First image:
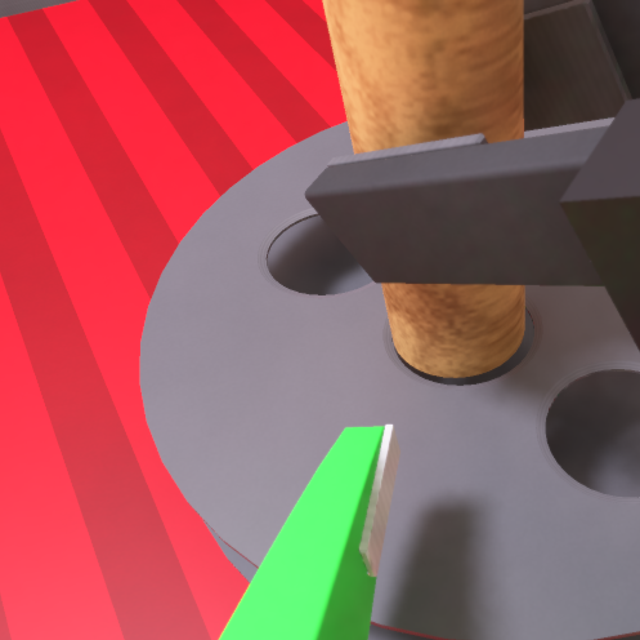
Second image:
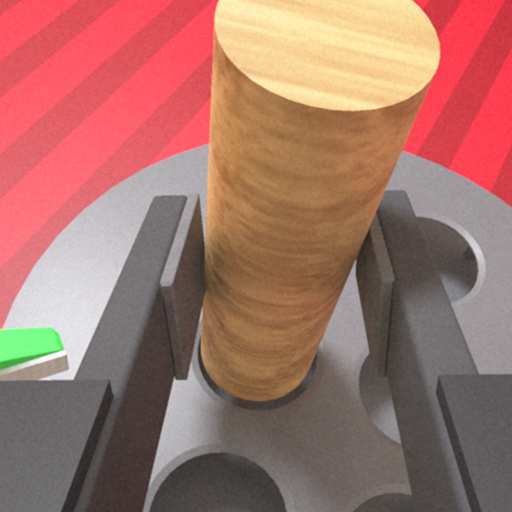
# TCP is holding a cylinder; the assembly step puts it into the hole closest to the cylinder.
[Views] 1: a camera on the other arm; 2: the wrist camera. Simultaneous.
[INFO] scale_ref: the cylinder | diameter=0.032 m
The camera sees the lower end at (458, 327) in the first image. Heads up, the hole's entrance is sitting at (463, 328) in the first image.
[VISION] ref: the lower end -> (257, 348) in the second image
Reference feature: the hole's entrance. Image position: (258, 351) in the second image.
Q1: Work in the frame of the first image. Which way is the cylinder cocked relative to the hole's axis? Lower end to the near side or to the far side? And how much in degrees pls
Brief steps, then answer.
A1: If it were straight, the cylinder would be seen about 44° from end-on
It's seen about 44° from end-on
Its upper end leans 44 - 44 = 0°
So: 0 degrees

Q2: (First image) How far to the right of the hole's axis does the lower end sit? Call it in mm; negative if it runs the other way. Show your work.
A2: Lower end at (458, 327), hole at (463, 328)
Gap along the axis ≈ 0.2 mm
Pushed straight in, it lands at (458, 327)
Its miss has a component of 4.5 px left
Scale that way ≈ 4.15 px/mm
Offset = 4.5 / 4.15 = 1.1 mm
So: -1.1

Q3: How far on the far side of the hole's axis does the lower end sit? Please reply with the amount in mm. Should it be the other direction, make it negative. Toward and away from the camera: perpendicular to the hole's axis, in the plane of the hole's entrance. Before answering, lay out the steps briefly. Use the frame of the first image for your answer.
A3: The first image: lower end at (458, 327), hole at (463, 328)
The second image: lower end at (257, 348), hole at (258, 351)
Let g be the gap along the axis, d the offset away from the first image's camera, and s the offset to the right in the first image
s ≈ -1.1 mm
In the first image it looks 0.3 mm out along the axis: 0.7 g + 0.72 d = 0.3
In the second image it looks -0.6 mm across the axis (right is positive): 0.69 d + 0.72 s = -0.6
Solving: g = 0.1 mm, d = 0.3 mm
So: +0.3

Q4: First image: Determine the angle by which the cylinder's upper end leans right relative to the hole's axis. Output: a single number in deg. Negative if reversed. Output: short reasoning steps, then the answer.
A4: Lower end at (458, 327)
50 mm back along its center line: (439, 142)
If it were straight, that would be at (439, 143)
The difference has a component of 0.1 px right
At about 5.31 px/mm, that's 0.1 / 5.31 = 0.0 mm
Its upper end leans asin(0.0 / 50) = 0° that way
So: 0
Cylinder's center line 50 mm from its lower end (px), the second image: (279, 248)
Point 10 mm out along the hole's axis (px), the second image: (261, 336)
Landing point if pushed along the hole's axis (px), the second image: (256, 348)

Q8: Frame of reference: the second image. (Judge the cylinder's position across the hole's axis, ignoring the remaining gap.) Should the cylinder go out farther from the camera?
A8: No

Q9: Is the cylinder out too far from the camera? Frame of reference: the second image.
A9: Yes
